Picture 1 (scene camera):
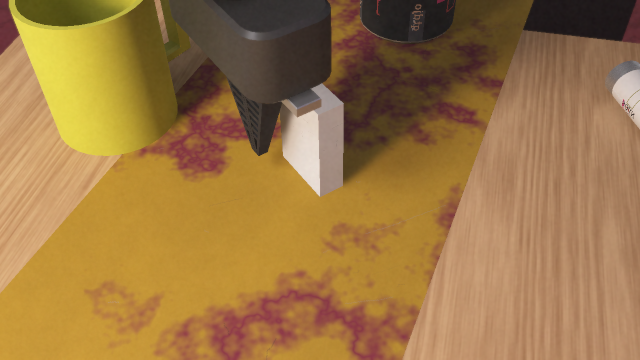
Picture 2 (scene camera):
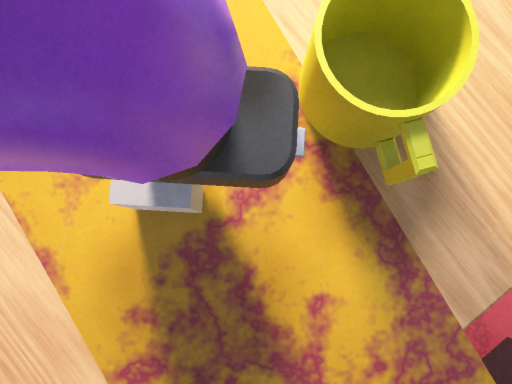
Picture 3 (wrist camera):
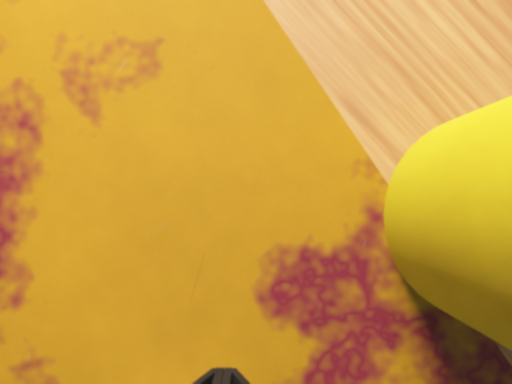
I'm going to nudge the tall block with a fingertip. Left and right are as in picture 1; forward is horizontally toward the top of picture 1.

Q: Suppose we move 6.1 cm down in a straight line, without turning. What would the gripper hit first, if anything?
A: The table
